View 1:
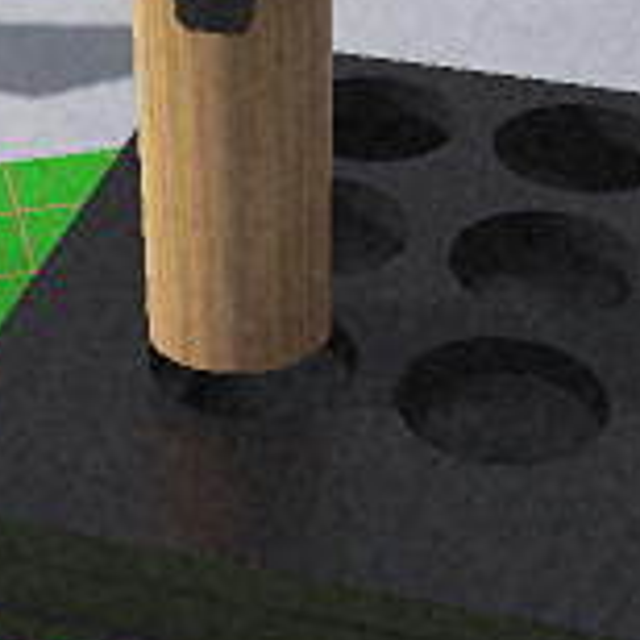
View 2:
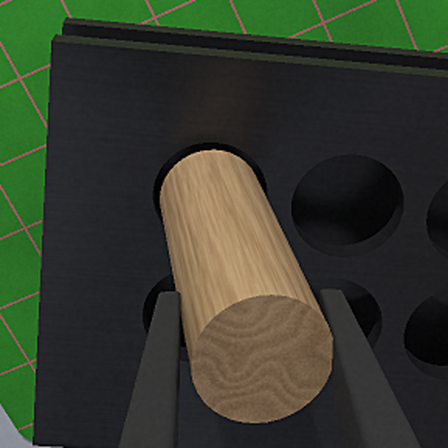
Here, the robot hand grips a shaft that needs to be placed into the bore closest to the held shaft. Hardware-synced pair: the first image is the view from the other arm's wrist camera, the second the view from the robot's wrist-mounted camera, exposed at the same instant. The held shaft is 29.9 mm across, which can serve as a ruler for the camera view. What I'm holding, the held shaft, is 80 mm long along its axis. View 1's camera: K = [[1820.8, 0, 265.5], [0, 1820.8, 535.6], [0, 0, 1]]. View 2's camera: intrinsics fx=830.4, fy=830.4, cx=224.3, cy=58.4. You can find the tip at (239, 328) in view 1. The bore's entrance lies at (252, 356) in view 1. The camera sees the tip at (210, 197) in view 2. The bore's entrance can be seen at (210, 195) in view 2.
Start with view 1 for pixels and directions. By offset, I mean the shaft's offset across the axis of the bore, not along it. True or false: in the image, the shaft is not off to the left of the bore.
False
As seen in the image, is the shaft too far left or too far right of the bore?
Too far left
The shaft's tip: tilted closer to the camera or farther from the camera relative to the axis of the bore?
closer
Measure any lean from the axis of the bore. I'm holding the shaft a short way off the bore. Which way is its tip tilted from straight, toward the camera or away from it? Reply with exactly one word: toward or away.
toward
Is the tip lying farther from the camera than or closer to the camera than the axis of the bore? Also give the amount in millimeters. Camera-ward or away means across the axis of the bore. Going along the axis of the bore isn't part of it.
0 mm
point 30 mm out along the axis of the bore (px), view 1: (251, 199)
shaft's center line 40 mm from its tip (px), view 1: (234, 96)
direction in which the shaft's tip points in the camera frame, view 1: [0.01, 0.83, 0.56]
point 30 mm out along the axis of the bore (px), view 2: (211, 245)
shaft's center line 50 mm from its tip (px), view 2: (238, 284)
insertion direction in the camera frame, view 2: [-0.03, -0.29, 0.96]
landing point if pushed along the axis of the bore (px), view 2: (209, 189)
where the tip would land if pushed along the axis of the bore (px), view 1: (240, 355)
